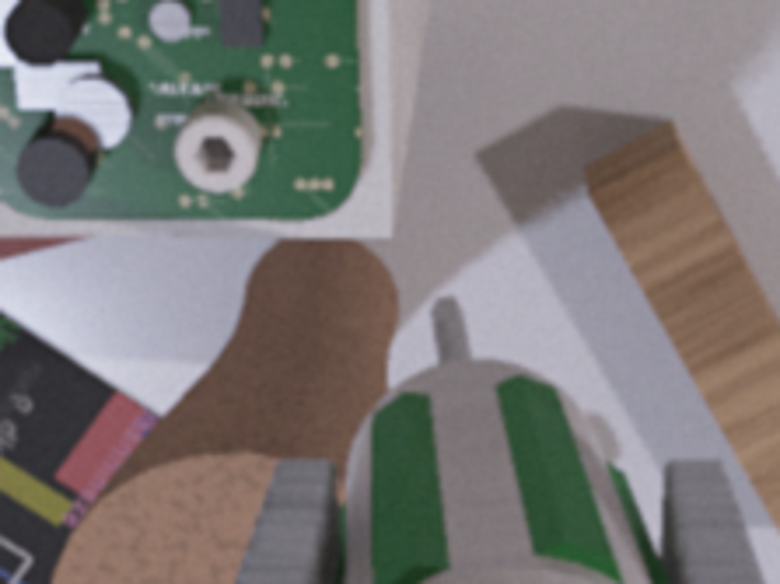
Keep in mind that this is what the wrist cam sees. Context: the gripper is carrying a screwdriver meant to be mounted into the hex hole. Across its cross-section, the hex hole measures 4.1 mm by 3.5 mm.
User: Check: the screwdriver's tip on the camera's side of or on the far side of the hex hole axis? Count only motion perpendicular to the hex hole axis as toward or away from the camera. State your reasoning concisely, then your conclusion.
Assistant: Tip at [446, 309], hex hole at [215, 155]
Gap along the axis ≈ 3.7 mm
Pushed straight in, it lands at [447, 295]
Its miss has a component of 89.1 px away from the camera
Scale that way ≈ 9.13 px/mm
Offset = 89.1 / 9.13 = 9.8 mm
=> Far side

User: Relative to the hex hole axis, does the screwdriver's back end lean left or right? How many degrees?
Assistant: Right, 1 deg

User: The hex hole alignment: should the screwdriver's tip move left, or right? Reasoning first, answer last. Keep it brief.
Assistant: Tip at [446, 309], hex hole at [215, 155]
Gap along the axis ≈ 3.7 mm
Pushed straight in, it lands at [447, 295]
Its miss has a component of 254.8 px right
Scale that way ≈ 9.86 px/mm
Offset = 254.8 / 9.86 = 25.8 mm
=> Left

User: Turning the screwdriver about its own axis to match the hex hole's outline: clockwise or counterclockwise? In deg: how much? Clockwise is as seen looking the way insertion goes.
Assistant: 0 deg

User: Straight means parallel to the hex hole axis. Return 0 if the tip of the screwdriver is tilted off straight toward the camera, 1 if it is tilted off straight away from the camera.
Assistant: 1

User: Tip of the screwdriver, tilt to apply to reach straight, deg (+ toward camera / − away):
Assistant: 11°
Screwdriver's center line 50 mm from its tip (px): [472, 461]
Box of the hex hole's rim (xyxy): [196, 138, 234, 171]
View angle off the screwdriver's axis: 14 deg
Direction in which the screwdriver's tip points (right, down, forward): [-0.07, -0.33, 0.94]
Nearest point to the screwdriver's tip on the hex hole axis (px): [210, 167]
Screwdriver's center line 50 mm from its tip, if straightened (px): [431, 565]
